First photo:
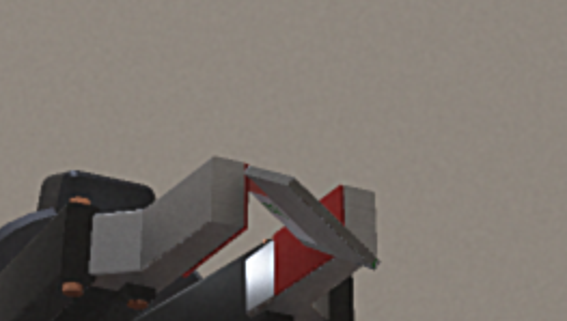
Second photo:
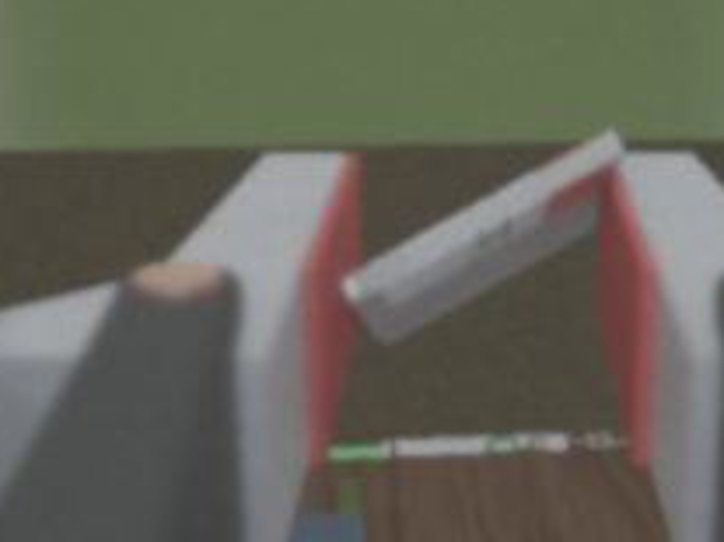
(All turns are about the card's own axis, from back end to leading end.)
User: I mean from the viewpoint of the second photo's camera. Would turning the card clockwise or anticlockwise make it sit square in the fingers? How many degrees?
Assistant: 30 deg clockwise

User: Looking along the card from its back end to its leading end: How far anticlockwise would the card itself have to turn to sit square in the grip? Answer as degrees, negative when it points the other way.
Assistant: -30

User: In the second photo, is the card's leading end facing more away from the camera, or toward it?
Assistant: away

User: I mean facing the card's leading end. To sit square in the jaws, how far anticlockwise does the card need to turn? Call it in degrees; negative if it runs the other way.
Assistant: 30
